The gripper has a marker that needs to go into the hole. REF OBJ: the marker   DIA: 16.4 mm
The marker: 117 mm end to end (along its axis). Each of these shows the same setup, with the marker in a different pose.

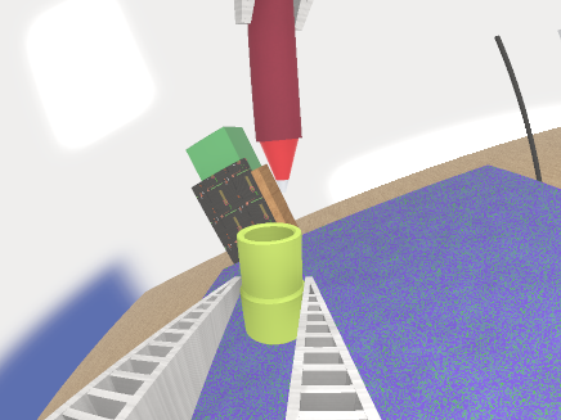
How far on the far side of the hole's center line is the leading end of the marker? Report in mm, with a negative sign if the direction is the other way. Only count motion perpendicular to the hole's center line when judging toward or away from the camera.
-15.4
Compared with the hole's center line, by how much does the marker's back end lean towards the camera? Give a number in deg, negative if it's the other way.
0
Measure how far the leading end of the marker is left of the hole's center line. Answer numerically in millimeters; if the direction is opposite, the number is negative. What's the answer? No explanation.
-6.7
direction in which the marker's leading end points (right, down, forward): [0.06, 0.88, 0.48]

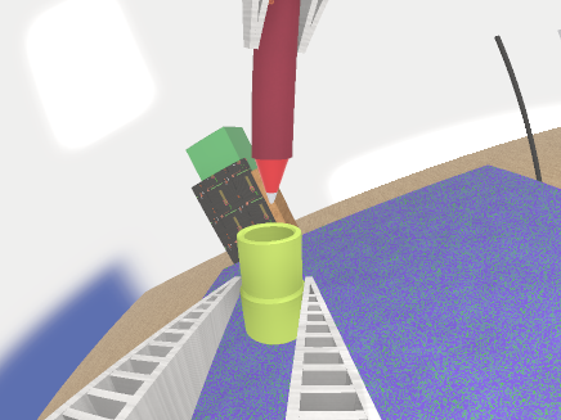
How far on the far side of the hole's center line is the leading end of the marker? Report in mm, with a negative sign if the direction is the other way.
-1.5
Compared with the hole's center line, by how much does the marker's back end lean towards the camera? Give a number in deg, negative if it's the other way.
+5
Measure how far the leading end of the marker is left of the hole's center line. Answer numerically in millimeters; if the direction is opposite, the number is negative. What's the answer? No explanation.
-1.9
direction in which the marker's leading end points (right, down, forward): [-0.06, 0.84, 0.54]

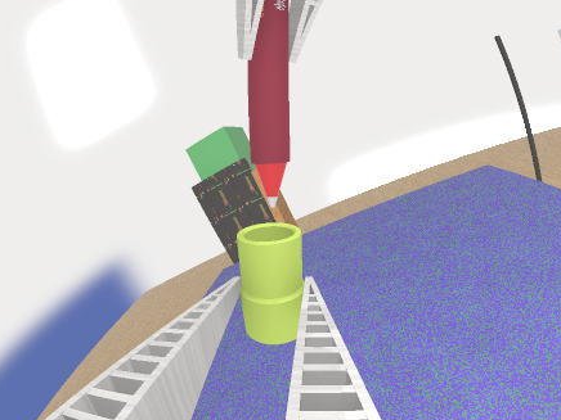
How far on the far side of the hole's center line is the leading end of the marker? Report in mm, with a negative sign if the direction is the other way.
+1.1
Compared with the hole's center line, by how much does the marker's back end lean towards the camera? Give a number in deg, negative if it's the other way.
0
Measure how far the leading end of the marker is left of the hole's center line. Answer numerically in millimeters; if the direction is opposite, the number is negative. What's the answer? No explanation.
-2.3
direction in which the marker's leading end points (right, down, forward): [0.01, 0.88, 0.47]

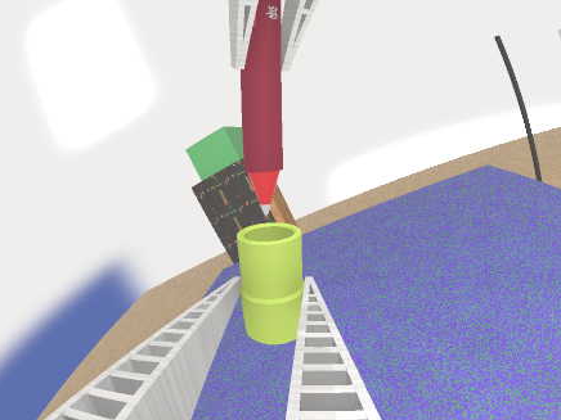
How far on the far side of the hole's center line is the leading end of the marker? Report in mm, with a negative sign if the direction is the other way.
+2.6
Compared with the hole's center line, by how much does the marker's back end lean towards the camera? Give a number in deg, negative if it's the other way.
0
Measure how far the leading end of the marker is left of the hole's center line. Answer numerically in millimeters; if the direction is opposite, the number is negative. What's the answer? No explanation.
+0.6
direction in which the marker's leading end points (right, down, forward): [0.00, 0.88, 0.47]

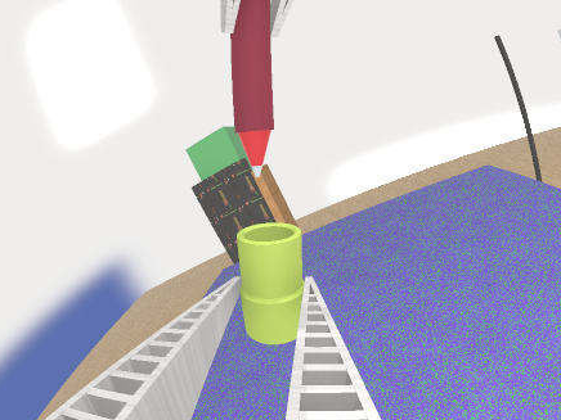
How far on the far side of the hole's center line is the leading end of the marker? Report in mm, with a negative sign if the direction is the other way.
+4.3
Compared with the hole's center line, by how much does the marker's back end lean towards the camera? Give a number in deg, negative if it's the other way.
0
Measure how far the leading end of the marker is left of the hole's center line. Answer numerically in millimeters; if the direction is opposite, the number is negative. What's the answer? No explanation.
+3.4
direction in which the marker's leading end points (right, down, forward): [0.03, 0.88, 0.47]

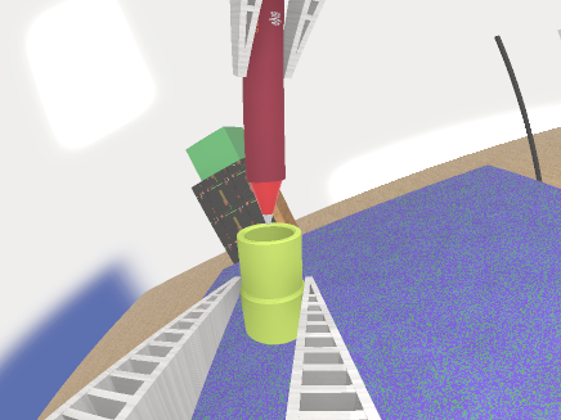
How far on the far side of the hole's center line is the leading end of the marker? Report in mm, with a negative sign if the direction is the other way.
0.0
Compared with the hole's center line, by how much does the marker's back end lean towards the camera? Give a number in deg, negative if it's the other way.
0
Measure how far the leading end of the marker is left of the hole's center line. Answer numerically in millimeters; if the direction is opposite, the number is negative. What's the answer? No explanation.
0.0
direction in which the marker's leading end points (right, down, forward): [0.00, 0.88, 0.47]

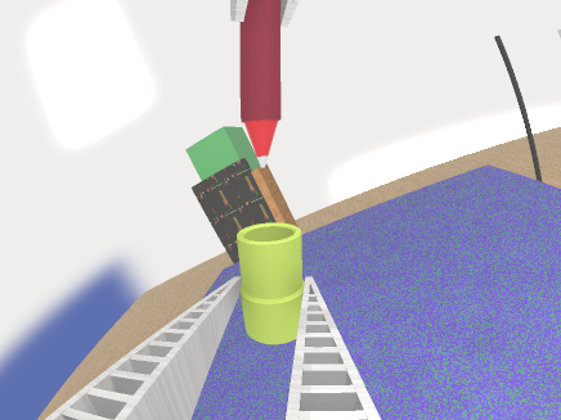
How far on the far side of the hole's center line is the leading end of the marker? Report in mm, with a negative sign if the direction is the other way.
+2.1
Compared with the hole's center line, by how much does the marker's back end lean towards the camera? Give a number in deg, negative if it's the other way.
0
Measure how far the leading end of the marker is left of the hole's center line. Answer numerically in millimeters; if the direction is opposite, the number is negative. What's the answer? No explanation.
+1.0
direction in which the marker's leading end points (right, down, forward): [0.00, 0.88, 0.47]

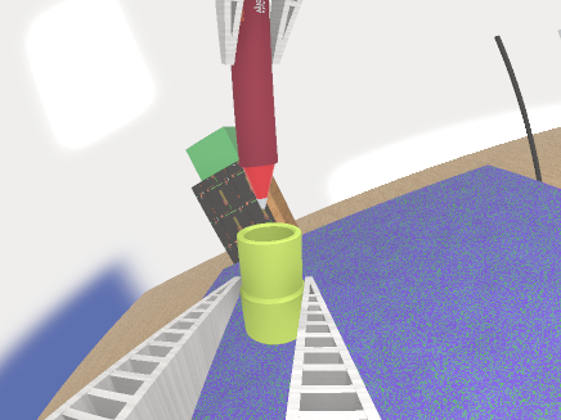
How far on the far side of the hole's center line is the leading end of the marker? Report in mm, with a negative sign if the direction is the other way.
+3.5
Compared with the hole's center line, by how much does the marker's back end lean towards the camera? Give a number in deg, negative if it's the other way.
+1
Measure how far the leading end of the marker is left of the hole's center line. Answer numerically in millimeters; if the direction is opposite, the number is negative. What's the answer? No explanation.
+1.8
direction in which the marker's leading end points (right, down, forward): [0.04, 0.87, 0.50]
